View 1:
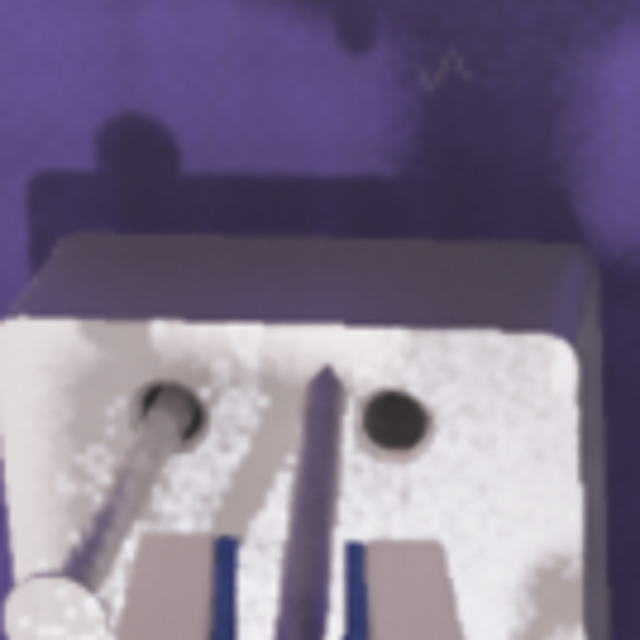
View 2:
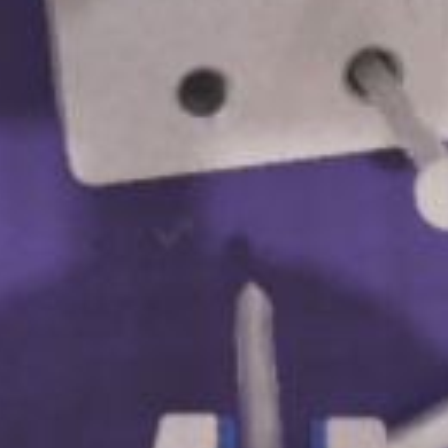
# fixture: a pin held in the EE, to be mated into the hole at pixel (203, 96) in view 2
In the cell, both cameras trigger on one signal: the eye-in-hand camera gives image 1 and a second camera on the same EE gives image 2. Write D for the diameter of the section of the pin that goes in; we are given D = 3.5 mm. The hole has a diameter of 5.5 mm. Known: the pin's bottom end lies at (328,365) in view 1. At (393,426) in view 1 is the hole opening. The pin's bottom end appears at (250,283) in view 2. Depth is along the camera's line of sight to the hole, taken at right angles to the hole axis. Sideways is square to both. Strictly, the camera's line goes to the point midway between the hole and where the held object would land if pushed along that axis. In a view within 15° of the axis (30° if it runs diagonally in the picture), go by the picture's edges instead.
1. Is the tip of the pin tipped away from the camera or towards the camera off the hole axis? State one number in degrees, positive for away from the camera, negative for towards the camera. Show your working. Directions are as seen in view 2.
If it were straight, the pin would be seen about 27° from end-on
It's seen about 25° from end-on
Its rear end leans 27 - 25 = 2° towards the camera, so its tip points away from the camera
Answer: 2

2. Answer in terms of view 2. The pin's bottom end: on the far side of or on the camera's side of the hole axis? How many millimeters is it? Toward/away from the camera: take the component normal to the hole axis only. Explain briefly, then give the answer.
View 2: tip at (250,283), hole at (203,96)
View 1: tip at (328,365), hole at (393,426)
Let g be the gap along the axis, d the offset away from view 2's camera, and s the offset to the right in view 2
s ≈ -3.2 mm
In view 2 it looks 19.5 mm out along the axis: 0.37 g + 0.93 d + 0.02 s = 19.5
In view 1 it looks -2.5 mm out along the axis: 0.47 g - 0.69 d + 0.55 s = -2.5
Solving: g = 18.5 mm, d = 13.7 mm
Answer: far side, 13.7 mm

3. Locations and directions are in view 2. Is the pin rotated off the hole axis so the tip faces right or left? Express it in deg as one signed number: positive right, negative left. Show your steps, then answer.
Tip at (250,283)
30 mm back along its center line: (260,428)
If it were straight, that would be at (309,427)
The difference has a component of 45.7 px left
At about 11.33 px/mm, that's 45.7 / 11.33 = 4.0 mm
Its rear end leans asin(4.0 / 30) = 8° that way, so its tip points right
Answer: 8

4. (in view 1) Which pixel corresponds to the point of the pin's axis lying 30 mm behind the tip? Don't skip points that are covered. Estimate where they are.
(306,569)

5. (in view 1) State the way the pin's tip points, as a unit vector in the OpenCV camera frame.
[0.07, -0.32, 0.94]

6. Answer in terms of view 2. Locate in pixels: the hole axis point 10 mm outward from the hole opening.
(218,128)

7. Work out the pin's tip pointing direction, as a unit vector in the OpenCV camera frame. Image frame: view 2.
[-0.03, -0.32, 0.95]

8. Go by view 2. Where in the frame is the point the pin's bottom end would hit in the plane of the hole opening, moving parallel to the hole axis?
(221,213)

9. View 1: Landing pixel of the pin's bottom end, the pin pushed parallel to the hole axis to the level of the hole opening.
(372,268)

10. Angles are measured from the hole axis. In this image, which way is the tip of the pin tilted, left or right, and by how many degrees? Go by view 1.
Left, 8 degrees

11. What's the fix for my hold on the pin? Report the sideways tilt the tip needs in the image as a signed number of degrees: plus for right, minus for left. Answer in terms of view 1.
8°

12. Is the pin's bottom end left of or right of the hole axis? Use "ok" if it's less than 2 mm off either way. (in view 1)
left

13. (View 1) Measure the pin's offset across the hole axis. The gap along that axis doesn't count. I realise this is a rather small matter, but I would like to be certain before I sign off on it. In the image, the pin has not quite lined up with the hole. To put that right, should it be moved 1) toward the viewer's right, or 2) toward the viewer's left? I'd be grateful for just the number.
1
